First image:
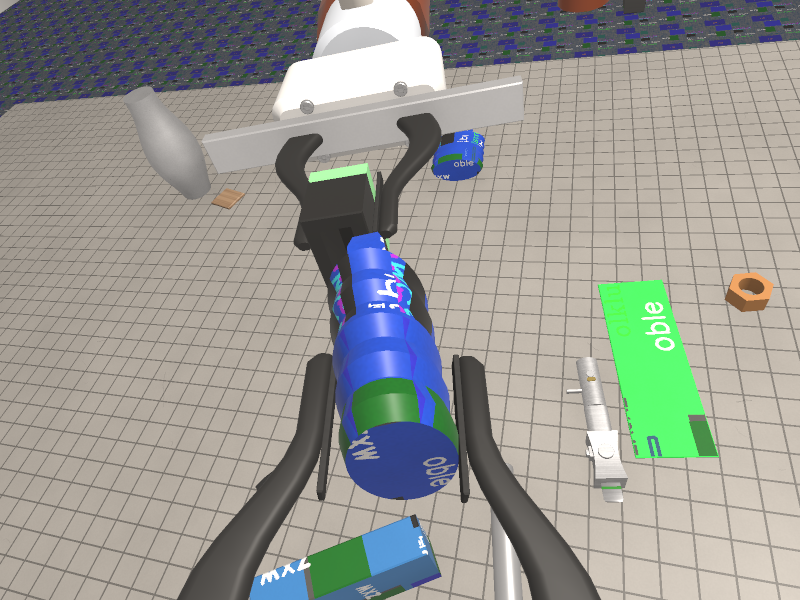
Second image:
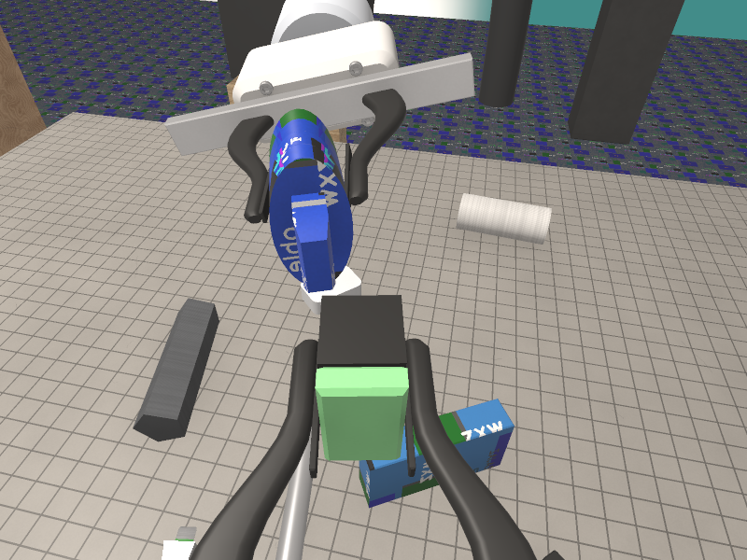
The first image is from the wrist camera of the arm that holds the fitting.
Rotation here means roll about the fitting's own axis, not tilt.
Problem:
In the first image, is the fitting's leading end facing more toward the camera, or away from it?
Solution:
Away
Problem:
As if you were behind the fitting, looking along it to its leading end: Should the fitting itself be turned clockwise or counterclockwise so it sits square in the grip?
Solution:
Clockwise
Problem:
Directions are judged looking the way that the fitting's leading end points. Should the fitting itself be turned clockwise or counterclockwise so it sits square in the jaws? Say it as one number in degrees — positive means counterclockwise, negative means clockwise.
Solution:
-10
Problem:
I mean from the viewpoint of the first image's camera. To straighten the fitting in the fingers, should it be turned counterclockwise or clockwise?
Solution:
Clockwise
